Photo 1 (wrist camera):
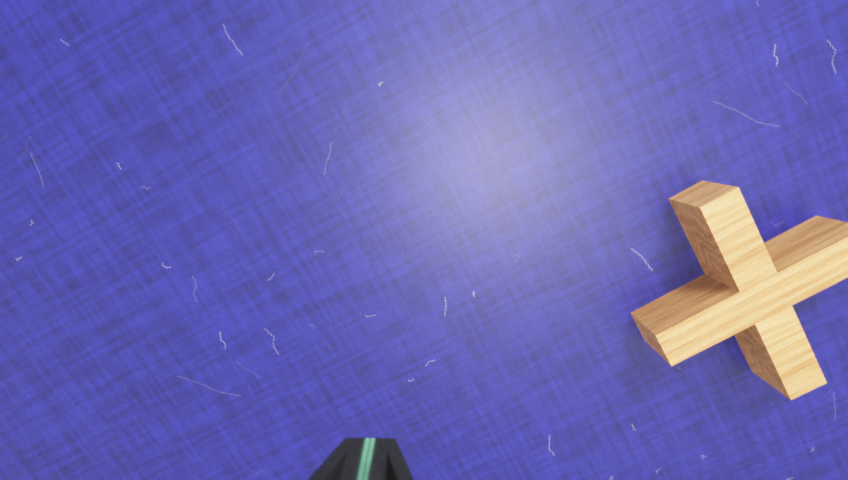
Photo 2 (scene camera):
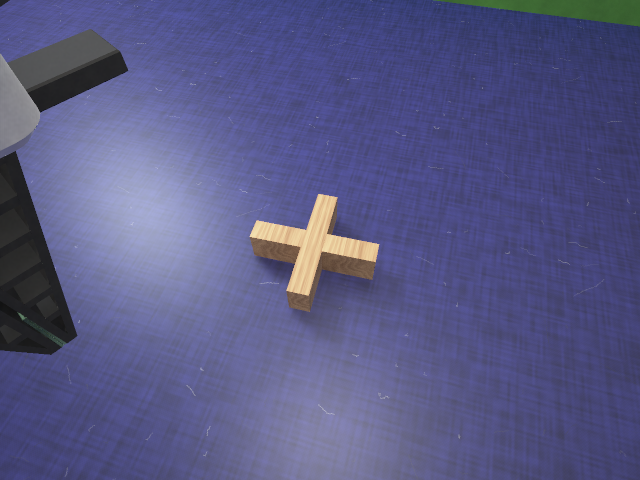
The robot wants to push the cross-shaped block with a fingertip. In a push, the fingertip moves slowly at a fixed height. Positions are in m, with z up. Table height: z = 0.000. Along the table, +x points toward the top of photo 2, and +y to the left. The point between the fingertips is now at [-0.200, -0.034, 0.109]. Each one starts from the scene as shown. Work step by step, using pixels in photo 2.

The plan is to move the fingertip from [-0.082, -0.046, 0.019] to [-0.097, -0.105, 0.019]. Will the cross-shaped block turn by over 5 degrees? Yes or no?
Center of mass: [314, 250]
Path: [202, 223] to [284, 240]
Looking along the push, its line passes 0.001 m right of the center of mass.
That leaves almost no lever to turn it.
Answer: No

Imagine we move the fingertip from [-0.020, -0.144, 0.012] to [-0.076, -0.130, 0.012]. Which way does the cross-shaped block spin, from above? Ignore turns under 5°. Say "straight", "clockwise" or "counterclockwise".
Center of mass: [314, 250]
Path: [339, 165] to [322, 221]
The line of the push goes through the center of mass.
That leaves almost no lever to turn it.
Answer: straight

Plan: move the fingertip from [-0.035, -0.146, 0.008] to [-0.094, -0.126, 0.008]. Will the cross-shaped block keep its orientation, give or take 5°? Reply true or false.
Center of mass: [314, 250]
Path: [342, 183] to [315, 244]
Looking along the push, its line passes 0.001 m right of the center of mass.
That leaves almost no lever to turn it.
Answer: true
